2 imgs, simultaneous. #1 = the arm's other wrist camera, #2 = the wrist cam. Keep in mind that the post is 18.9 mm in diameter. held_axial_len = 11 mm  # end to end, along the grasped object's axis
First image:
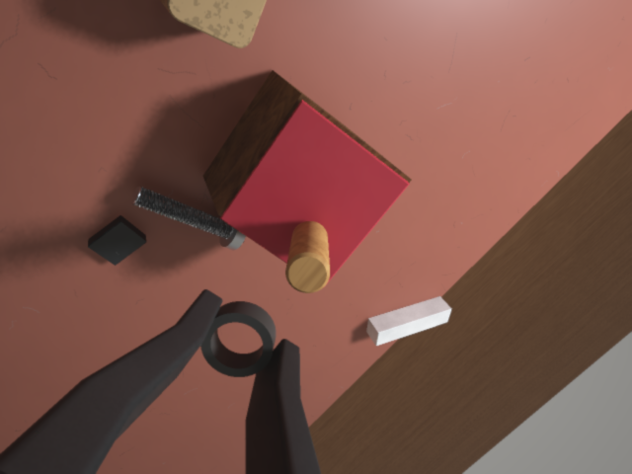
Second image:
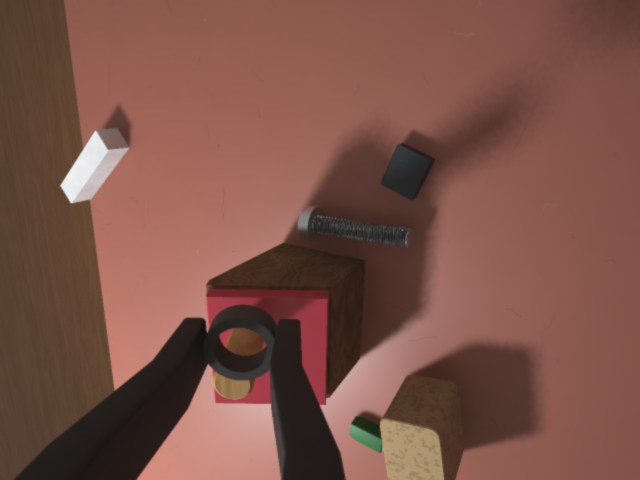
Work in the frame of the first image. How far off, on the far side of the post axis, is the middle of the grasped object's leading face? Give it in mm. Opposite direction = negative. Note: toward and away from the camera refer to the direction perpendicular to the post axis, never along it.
26.6
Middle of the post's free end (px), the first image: (307, 274)
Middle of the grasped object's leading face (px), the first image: (242, 332)
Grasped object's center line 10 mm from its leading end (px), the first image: (237, 345)
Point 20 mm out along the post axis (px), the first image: (306, 296)
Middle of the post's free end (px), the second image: (232, 384)
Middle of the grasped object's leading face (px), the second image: (244, 334)
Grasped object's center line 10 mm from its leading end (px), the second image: (240, 349)
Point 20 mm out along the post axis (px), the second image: (222, 416)
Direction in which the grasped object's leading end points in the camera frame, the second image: [-0.03, -0.35, 0.94]
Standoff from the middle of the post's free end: 10.5 mm
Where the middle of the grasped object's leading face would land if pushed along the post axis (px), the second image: (248, 321)
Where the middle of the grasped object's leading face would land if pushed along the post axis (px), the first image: (246, 319)
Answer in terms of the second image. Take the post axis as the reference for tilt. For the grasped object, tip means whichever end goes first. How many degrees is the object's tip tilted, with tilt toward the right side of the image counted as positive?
-2°
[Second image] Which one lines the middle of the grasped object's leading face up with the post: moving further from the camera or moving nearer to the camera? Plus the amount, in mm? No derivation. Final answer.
Further, 34.3 mm
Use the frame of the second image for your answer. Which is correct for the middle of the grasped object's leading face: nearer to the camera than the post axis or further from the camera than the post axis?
Nearer
